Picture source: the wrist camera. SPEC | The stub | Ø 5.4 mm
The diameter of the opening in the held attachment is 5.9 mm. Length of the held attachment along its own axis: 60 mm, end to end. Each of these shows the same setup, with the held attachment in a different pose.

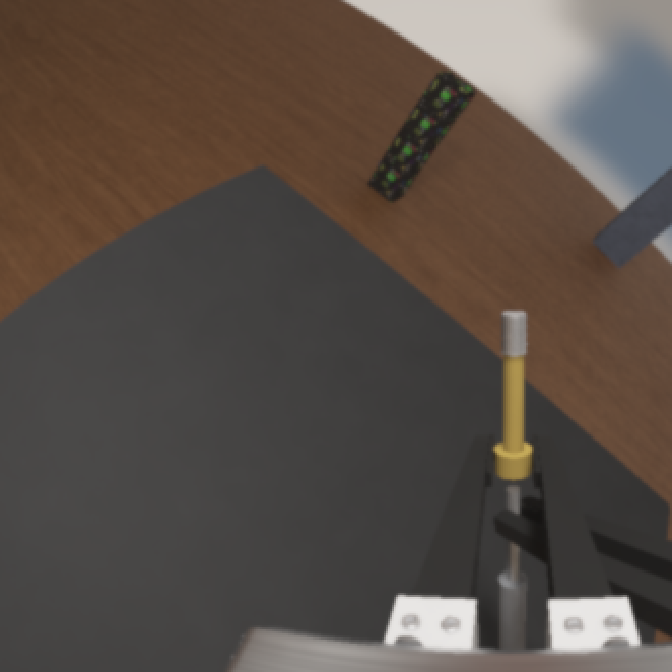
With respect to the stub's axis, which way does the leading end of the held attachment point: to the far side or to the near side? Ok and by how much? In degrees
0 degrees
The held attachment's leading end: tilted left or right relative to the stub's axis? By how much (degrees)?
0 degrees
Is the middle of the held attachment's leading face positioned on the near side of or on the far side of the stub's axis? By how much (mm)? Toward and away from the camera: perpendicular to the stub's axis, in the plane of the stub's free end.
0.0 mm
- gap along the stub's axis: 8.3 mm

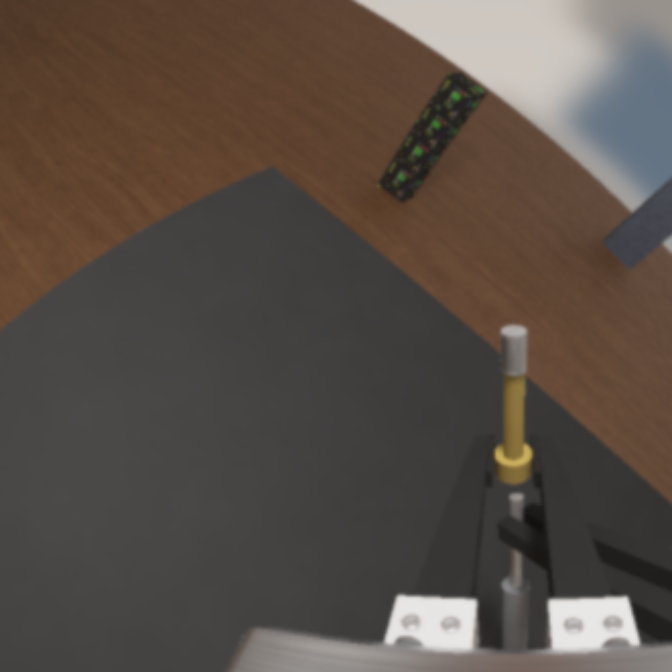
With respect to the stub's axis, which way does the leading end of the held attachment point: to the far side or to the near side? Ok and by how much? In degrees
14 degrees to the far side
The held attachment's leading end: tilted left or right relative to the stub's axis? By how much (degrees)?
0 degrees
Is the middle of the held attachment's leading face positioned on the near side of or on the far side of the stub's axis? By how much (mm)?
2.7 mm to the far side
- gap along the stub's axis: 9.7 mm

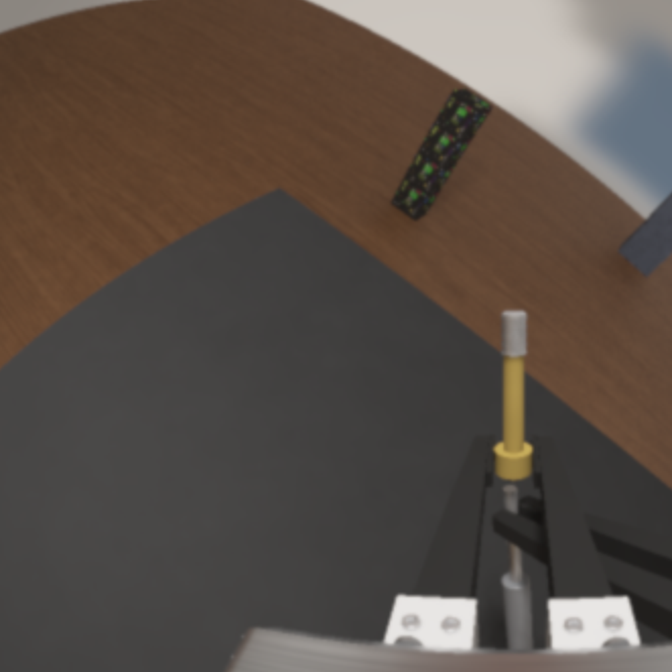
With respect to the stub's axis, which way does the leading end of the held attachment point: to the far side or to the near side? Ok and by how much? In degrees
2 degrees to the far side
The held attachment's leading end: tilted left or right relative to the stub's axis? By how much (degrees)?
3 degrees left
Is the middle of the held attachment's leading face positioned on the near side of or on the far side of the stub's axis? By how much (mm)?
1.4 mm to the near side
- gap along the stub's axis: 8.4 mm

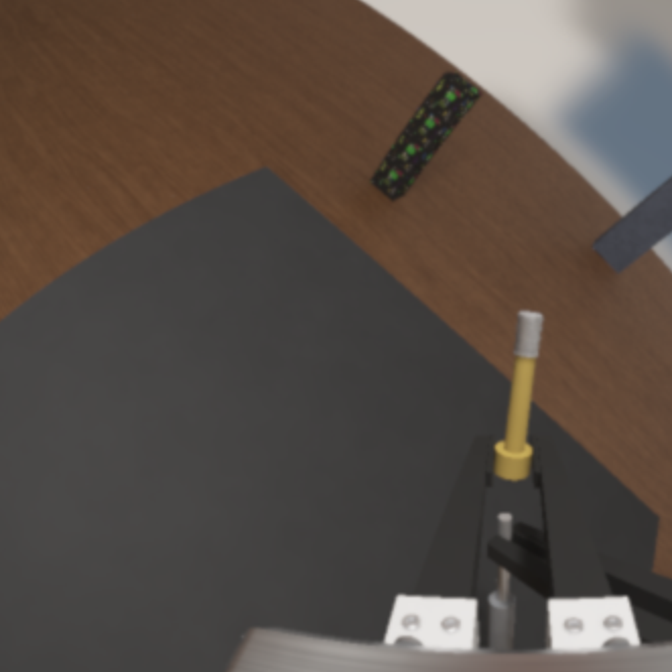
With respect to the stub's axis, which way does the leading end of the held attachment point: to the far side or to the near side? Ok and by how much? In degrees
0 degrees
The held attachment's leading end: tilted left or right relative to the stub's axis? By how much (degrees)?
4 degrees left
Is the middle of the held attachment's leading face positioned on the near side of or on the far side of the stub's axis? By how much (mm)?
0.6 mm to the near side
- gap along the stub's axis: 22.0 mm

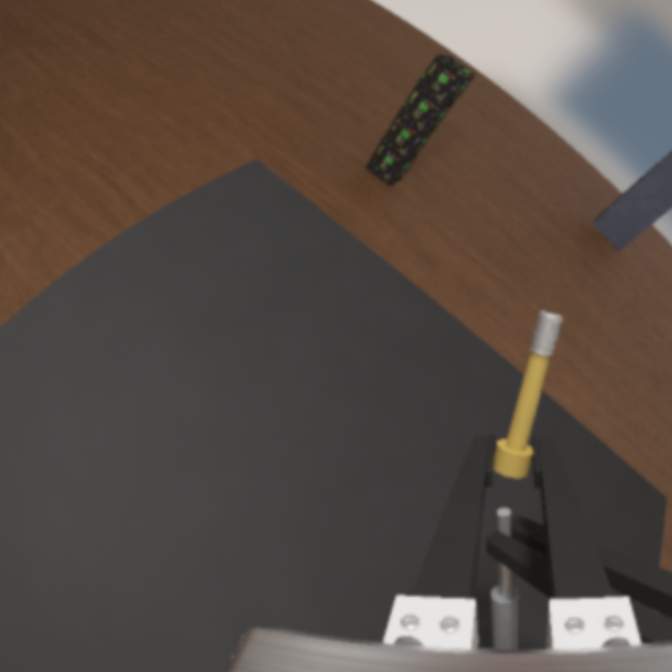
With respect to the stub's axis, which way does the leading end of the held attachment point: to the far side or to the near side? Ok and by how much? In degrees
7 degrees to the near side
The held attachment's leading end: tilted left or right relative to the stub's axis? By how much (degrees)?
14 degrees left
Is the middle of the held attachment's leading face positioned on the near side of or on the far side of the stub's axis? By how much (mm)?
2.4 mm to the far side
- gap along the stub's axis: 18.3 mm

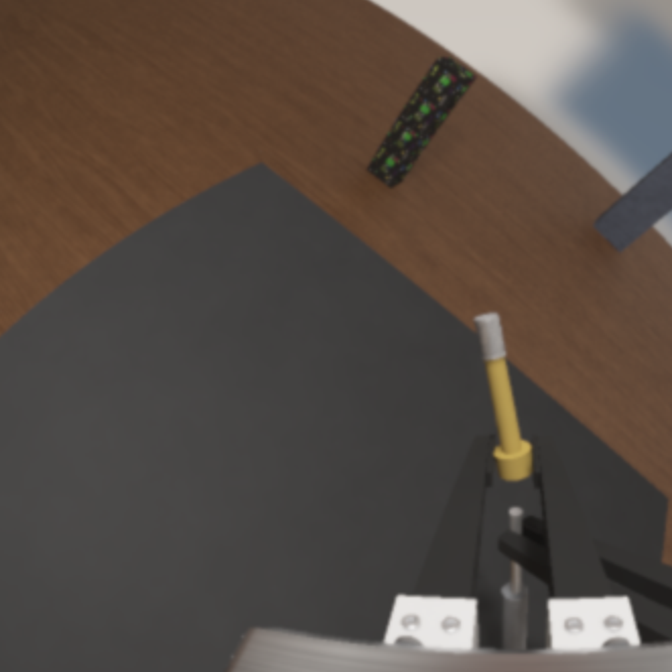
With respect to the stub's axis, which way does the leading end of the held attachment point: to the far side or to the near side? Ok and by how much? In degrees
1 degree to the near side
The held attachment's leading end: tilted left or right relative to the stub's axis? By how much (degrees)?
10 degrees right
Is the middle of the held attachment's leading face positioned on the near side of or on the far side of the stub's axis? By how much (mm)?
2.0 mm to the near side
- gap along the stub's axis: 20.9 mm

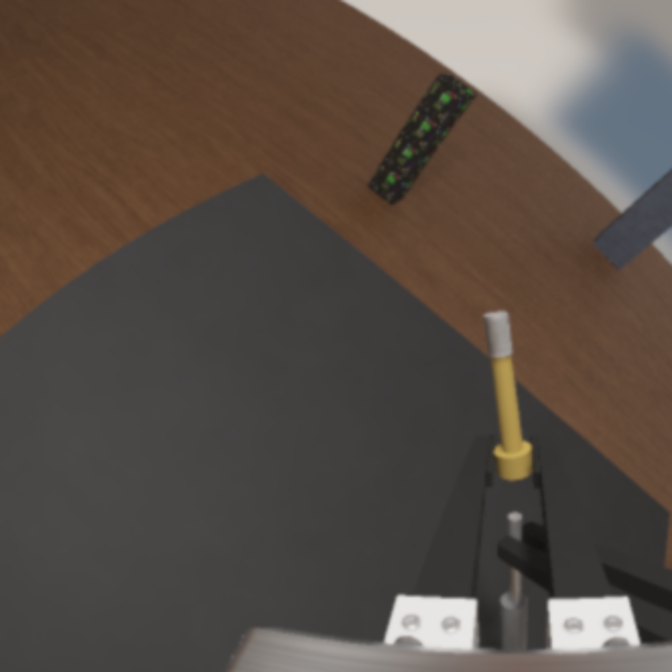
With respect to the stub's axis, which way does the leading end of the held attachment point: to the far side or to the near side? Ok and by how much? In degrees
0 degrees
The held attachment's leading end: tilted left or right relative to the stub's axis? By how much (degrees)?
7 degrees right
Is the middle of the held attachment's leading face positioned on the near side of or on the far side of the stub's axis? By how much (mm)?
2.1 mm to the far side
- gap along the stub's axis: 19.8 mm

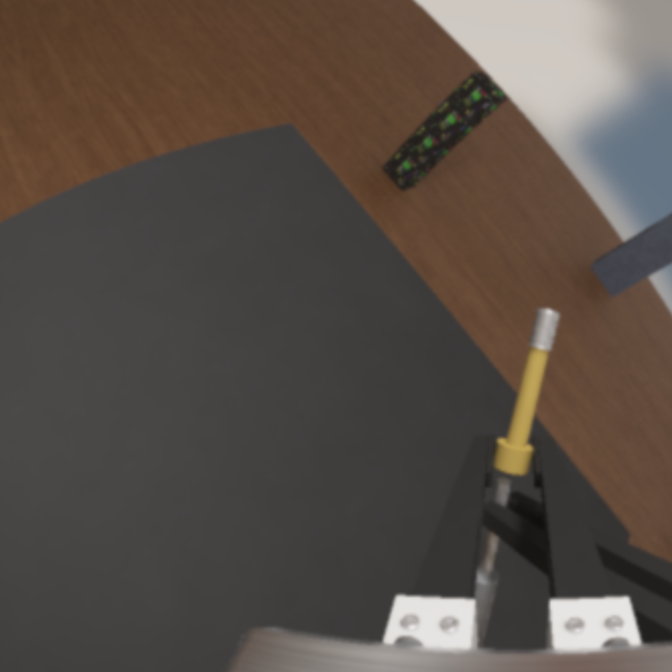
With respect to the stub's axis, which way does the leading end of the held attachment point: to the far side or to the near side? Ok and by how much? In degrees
11 degrees to the near side
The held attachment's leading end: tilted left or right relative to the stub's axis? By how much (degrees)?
2 degrees left
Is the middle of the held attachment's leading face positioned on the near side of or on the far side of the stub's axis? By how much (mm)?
0.8 mm to the far side
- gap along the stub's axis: 5.6 mm
